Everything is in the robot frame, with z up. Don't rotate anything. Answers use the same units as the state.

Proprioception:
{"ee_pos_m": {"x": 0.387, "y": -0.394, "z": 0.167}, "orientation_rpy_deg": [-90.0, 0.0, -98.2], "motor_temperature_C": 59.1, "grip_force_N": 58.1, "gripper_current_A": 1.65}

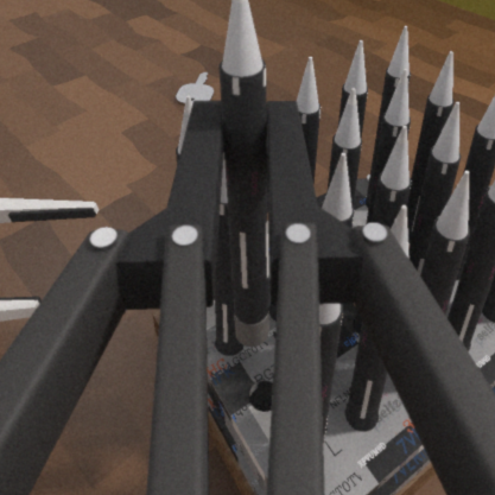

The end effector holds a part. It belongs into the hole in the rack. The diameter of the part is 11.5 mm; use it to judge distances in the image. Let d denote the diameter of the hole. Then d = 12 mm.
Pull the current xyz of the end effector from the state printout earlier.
{"x": 0.387, "y": -0.394, "z": 0.167}
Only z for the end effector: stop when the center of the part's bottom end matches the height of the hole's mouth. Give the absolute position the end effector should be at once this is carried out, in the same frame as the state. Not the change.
{"x": 0.387, "y": -0.394, "z": 0.126}
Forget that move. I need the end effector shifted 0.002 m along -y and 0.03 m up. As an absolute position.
{"x": 0.387, "y": -0.396, "z": 0.197}
